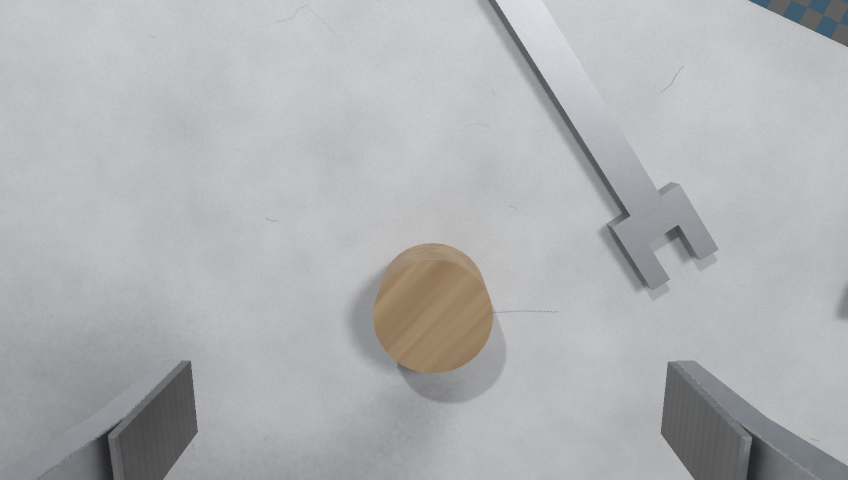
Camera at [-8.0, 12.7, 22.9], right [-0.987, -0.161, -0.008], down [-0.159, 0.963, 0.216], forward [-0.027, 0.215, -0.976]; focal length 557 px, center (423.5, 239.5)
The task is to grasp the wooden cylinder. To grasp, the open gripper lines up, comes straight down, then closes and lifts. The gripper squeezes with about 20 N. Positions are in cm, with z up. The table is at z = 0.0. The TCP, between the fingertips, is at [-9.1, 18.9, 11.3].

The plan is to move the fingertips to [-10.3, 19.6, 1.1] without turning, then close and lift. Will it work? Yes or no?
Yes

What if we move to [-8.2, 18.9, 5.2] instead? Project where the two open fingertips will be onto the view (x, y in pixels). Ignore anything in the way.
[245, 303] and [564, 304]

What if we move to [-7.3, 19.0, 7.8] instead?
[183, 333] and [555, 334]

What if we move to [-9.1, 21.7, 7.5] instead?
[239, 416] and [589, 417]
